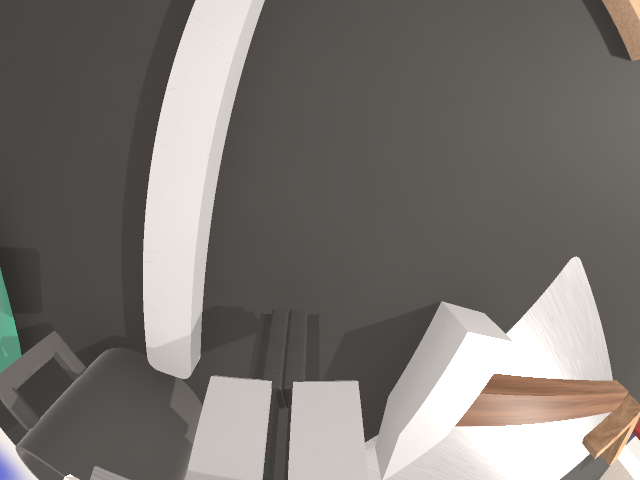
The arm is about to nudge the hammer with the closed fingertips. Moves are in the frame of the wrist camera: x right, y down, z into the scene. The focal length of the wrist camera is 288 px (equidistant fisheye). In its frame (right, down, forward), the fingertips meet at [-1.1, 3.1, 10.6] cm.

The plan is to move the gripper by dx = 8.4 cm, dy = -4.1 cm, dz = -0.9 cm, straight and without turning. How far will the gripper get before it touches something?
All the way

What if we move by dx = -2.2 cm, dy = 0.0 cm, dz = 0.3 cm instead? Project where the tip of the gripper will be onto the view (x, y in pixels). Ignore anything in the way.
[237, 317]

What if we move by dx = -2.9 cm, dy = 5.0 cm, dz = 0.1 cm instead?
[230, 422]

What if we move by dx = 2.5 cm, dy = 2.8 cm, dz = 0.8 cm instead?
[353, 378]

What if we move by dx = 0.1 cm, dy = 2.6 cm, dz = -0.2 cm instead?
[295, 385]

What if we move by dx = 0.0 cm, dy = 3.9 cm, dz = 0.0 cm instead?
[293, 408]
